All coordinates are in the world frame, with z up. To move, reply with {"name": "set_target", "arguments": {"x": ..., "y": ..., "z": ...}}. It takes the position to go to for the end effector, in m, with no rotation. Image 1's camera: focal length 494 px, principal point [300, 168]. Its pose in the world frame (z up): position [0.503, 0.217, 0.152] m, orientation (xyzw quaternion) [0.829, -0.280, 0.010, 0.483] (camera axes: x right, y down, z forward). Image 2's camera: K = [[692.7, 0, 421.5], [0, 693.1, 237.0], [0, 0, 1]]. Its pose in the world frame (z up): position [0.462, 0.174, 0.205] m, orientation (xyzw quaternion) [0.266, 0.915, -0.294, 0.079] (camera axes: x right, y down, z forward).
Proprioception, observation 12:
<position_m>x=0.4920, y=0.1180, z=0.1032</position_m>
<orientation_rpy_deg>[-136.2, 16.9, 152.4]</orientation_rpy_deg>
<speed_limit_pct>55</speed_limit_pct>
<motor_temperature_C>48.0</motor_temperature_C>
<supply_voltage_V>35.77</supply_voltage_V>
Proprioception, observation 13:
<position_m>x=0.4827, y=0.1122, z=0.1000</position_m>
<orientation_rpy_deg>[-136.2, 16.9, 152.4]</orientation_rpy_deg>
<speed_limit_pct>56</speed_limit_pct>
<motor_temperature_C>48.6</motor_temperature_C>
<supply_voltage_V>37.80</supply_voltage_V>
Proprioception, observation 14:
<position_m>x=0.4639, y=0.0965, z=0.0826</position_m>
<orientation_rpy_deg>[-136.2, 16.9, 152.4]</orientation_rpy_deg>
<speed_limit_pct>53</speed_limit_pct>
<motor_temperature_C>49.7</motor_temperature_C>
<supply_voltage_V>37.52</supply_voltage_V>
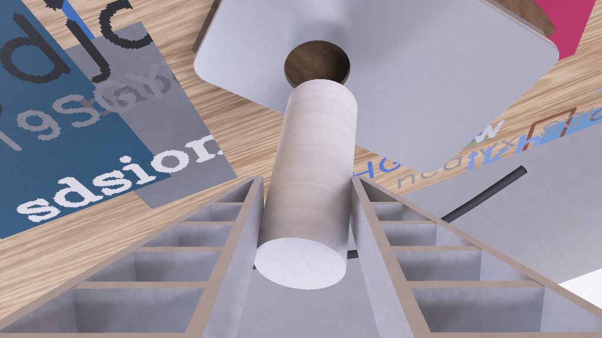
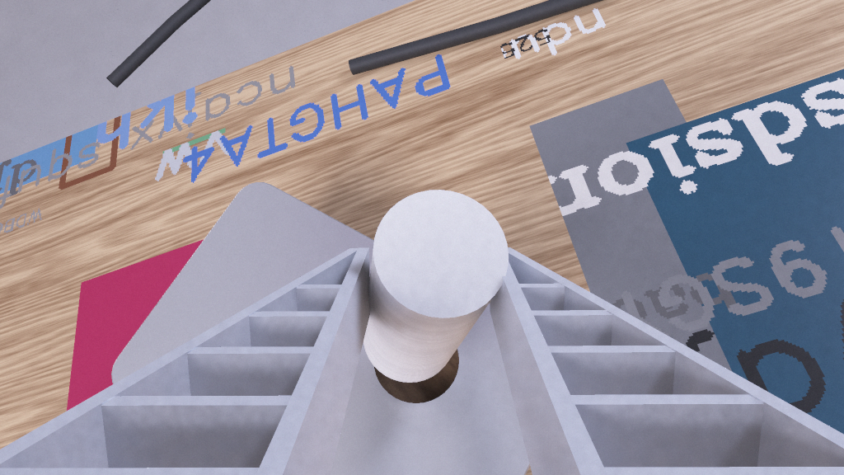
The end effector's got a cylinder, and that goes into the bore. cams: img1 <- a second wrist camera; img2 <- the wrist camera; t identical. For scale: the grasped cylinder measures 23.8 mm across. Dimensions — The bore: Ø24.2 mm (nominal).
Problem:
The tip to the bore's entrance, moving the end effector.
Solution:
{"name": "set_target", "arguments": {"x": 0.4671, "y": 0.0936, "z": 0.0638}}
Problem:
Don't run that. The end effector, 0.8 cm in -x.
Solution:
{"name": "set_target", "arguments": {"x": 0.4559, "y": 0.0965, "z": 0.0826}}
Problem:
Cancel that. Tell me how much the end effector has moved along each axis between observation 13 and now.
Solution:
x=-0.0188, y=-0.0157, z=-0.0174
